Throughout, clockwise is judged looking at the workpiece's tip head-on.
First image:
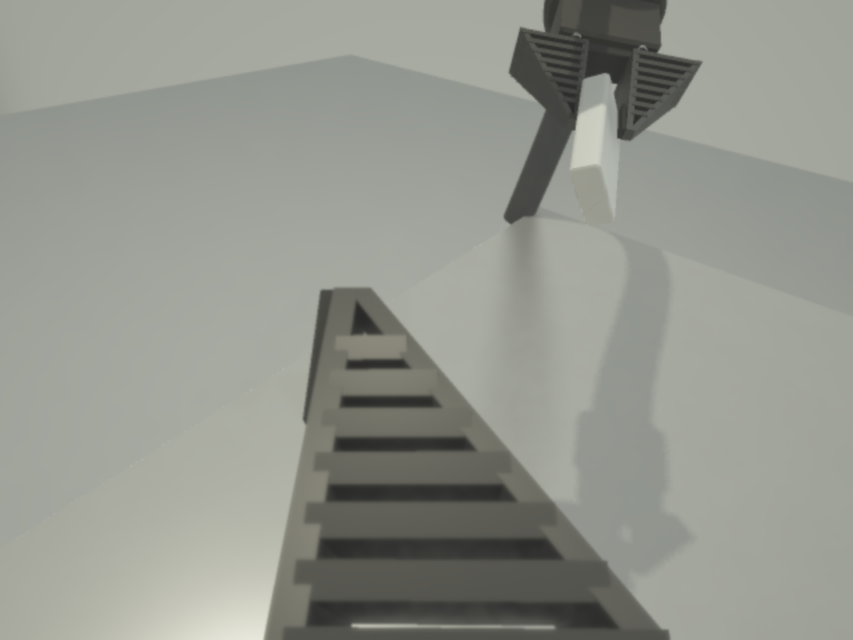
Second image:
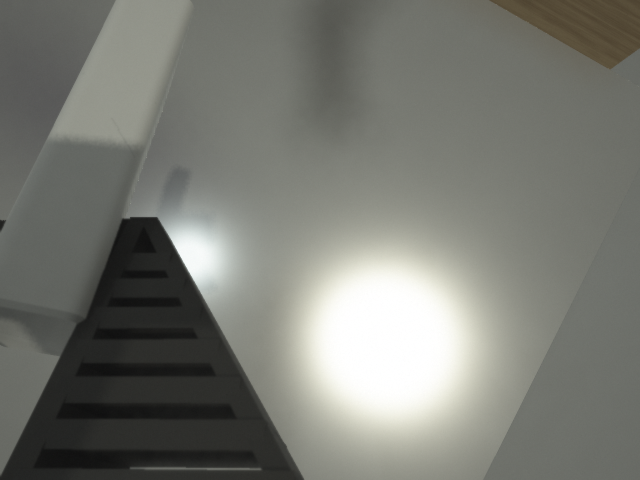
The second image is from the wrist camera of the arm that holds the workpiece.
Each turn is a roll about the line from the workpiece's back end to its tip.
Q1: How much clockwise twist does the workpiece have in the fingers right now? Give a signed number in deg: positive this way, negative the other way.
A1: -31

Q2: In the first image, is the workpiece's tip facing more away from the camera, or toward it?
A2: toward

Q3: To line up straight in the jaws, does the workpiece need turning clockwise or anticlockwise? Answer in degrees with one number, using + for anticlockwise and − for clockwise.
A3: -31
